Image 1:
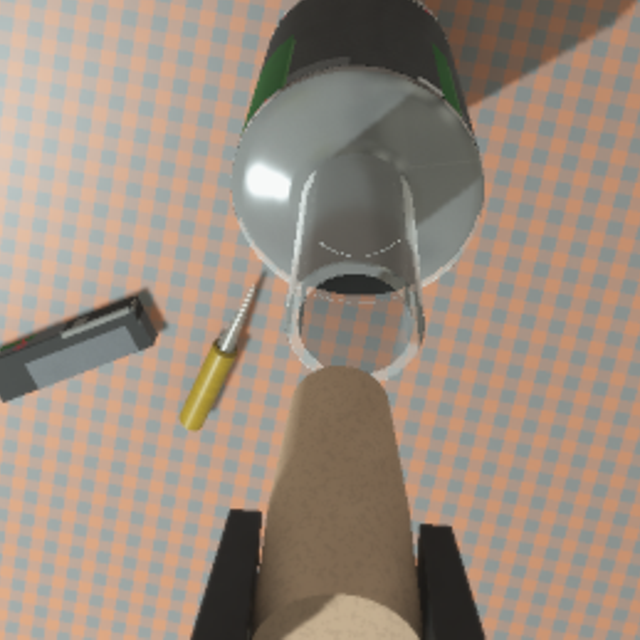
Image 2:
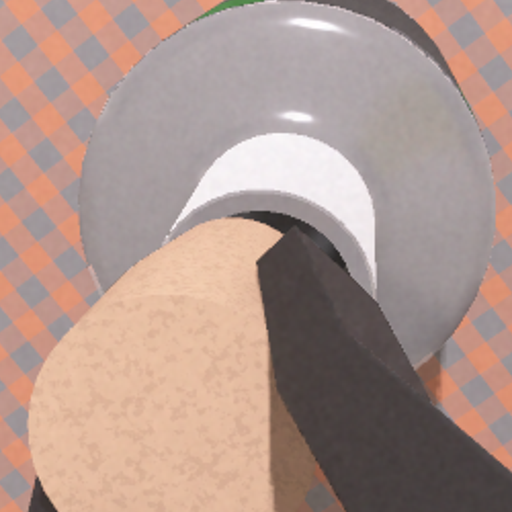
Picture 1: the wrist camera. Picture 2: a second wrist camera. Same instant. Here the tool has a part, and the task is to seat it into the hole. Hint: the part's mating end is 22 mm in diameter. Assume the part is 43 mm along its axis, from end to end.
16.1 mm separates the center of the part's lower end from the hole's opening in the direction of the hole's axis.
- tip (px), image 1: [340, 408]
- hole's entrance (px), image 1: [354, 325]
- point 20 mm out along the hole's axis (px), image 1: [353, 403]
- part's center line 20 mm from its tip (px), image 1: [338, 509]
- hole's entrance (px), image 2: [261, 302]
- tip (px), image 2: [234, 297]
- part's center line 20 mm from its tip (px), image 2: [209, 352]
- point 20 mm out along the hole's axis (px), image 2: [247, 351]
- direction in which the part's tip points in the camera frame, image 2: [0.09, -0.25, 0.96]
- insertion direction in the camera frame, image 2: [0.07, -0.25, 0.97]
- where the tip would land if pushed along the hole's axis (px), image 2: [246, 262]
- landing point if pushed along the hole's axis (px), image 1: [342, 345]
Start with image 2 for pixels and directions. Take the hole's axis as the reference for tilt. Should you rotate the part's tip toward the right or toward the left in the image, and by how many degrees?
Toward the left, 2°
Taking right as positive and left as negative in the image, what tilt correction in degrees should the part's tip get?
-2°
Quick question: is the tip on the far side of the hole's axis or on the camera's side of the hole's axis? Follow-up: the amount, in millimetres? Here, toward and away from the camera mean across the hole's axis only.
4.1 mm to the camera's side
